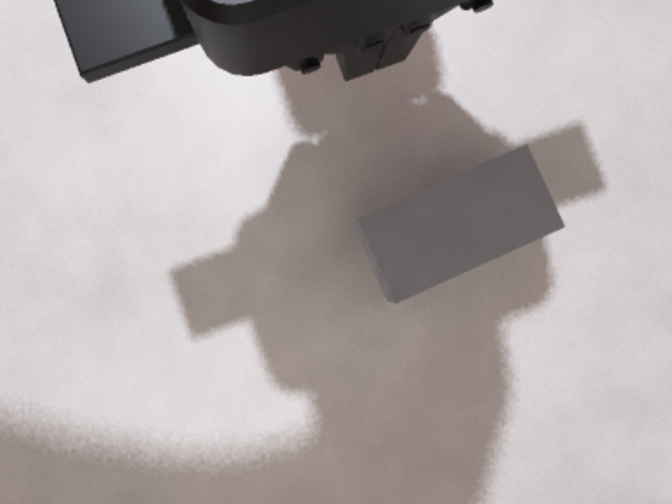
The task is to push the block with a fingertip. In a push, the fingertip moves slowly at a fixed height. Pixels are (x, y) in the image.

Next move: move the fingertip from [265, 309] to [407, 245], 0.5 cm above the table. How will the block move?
It slides along with almost no turn.
